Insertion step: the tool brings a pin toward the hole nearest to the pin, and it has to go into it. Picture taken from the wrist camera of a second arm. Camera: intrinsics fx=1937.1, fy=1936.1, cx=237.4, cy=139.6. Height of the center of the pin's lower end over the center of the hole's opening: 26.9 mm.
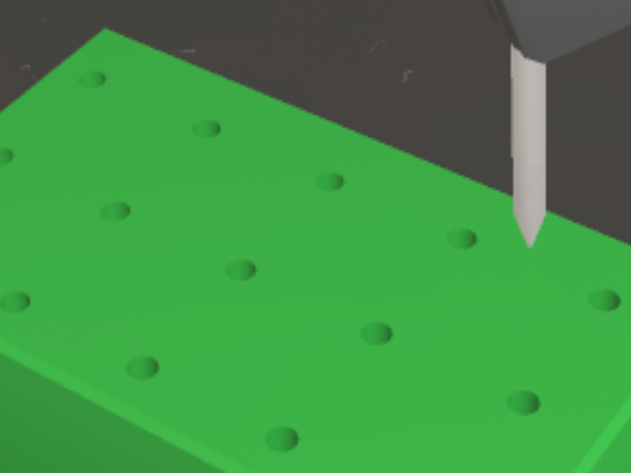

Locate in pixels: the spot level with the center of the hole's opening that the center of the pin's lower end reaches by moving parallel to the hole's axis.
(517, 404)

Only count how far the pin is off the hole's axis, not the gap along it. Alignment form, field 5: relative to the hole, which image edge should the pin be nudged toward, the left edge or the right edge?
Right edge

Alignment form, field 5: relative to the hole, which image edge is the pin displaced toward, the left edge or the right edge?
Left edge

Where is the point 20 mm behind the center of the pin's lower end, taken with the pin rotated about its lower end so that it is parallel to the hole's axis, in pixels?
(540, 110)

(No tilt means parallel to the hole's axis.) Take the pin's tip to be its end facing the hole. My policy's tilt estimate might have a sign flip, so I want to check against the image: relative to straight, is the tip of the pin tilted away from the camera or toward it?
The tip is tilted away from the camera.

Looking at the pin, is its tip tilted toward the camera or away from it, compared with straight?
away

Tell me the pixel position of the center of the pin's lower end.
(529, 245)

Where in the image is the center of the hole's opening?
(523, 402)

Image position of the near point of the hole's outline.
(522, 414)

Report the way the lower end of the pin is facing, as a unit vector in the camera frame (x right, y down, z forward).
[0.11, 0.73, 0.67]

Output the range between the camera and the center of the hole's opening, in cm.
24.5 cm

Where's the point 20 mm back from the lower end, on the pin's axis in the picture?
(528, 116)
